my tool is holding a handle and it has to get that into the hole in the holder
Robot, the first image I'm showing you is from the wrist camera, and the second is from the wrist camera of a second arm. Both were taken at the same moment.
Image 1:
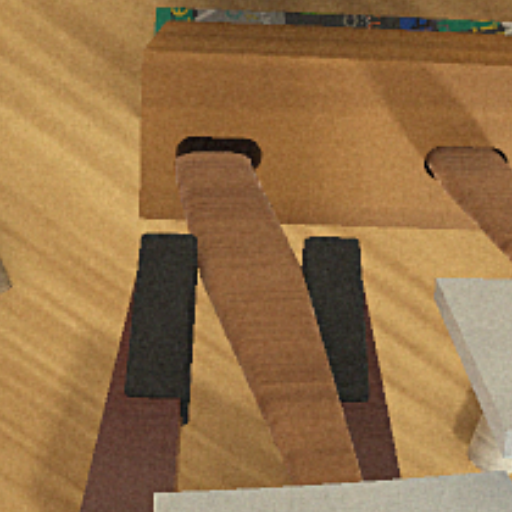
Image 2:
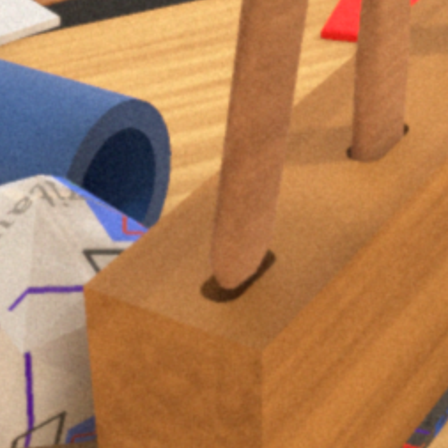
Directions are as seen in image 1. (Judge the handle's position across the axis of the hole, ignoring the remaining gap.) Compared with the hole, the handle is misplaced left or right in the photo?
Left
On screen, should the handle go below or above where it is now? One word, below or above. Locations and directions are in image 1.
above
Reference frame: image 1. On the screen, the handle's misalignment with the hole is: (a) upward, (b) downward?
(b) downward
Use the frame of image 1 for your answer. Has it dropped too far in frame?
Yes
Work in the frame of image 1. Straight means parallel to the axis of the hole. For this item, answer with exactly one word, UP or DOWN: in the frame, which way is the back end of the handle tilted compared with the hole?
DOWN
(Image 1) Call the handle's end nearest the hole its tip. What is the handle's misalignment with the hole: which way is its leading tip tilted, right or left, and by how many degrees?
Left, 8 degrees
